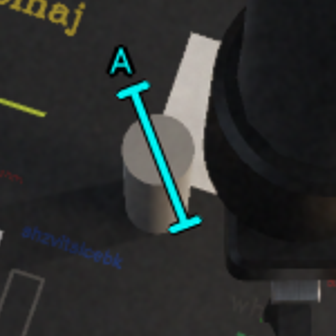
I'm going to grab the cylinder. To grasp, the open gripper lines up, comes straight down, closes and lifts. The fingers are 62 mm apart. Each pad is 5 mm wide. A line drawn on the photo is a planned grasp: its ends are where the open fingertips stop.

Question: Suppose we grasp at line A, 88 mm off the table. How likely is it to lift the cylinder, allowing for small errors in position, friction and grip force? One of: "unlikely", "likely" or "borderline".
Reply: likely
